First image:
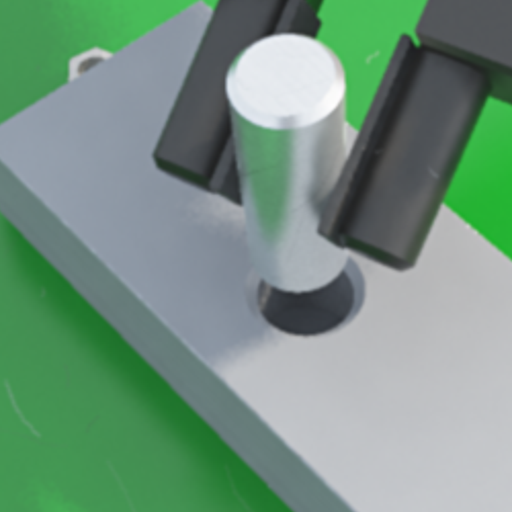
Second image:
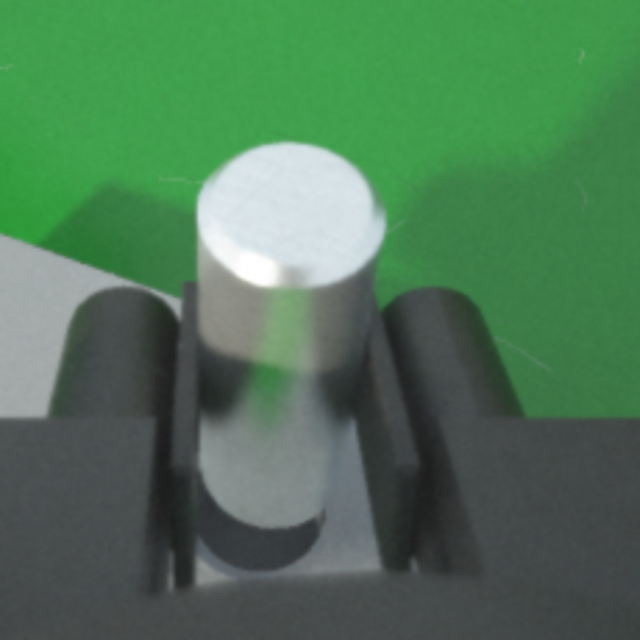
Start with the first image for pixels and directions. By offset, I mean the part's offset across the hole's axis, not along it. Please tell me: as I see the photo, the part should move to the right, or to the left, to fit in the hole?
To the right

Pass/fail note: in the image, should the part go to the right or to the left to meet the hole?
To the right

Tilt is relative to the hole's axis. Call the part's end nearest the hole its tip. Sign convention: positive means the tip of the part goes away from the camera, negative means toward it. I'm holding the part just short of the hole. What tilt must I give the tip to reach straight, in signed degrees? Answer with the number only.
-5
